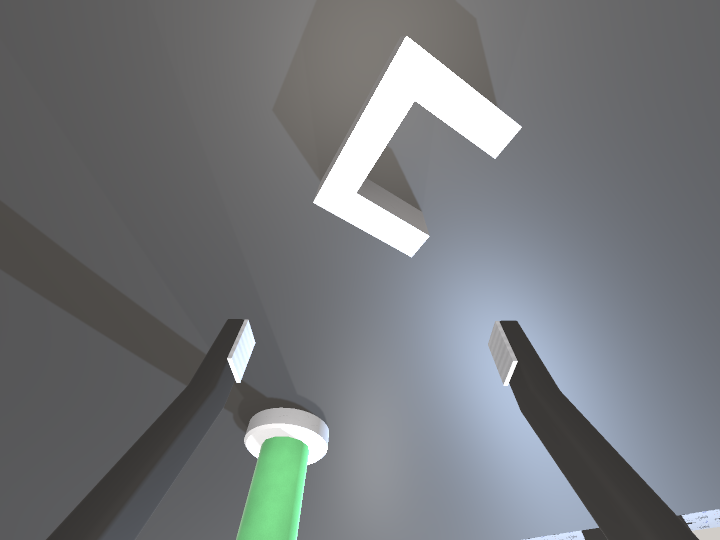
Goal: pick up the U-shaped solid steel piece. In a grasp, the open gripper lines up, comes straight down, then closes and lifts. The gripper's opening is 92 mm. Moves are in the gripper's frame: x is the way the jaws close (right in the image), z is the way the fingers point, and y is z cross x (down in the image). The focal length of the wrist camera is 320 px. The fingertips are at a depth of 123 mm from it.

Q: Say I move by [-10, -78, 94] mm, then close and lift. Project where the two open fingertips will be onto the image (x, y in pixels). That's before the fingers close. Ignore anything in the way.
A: [256, 76] and [445, 73]

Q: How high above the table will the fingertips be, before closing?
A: 6 mm

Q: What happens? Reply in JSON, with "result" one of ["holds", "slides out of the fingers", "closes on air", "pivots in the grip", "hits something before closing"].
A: {"result": "hits something before closing"}
